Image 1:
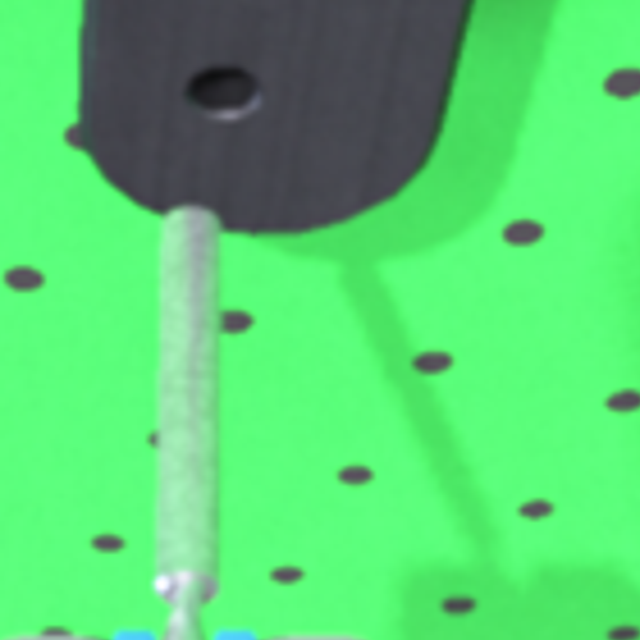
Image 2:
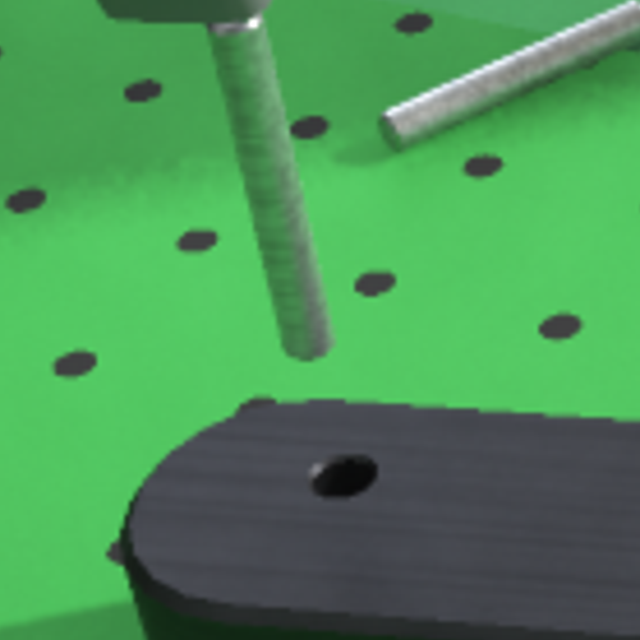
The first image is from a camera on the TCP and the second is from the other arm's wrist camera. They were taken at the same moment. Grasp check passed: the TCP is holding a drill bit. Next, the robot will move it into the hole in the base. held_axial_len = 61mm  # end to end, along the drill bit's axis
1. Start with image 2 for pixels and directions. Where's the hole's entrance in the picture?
(342, 476)
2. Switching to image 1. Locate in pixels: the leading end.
(191, 222)
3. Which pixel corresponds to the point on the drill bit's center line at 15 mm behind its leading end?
(189, 415)
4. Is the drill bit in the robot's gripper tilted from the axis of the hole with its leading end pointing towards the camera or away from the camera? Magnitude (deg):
0°
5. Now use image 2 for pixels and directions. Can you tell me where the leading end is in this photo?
(310, 348)
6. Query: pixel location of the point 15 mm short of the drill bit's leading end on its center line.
(269, 173)
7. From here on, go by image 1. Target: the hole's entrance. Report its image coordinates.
(223, 92)
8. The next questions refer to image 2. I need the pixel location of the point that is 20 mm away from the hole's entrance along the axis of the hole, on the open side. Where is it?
(289, 253)
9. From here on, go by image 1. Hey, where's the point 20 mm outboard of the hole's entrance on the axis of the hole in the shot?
(226, 338)
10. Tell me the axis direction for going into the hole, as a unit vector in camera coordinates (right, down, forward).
[0.00, -0.84, 0.54]
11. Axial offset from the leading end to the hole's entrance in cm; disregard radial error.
1.01 cm
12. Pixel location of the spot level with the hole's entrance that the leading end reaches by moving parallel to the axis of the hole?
(191, 103)
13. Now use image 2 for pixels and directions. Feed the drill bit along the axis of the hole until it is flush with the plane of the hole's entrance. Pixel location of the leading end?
(336, 457)
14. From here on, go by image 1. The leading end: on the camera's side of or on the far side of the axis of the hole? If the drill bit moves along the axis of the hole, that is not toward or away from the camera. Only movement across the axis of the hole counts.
far side
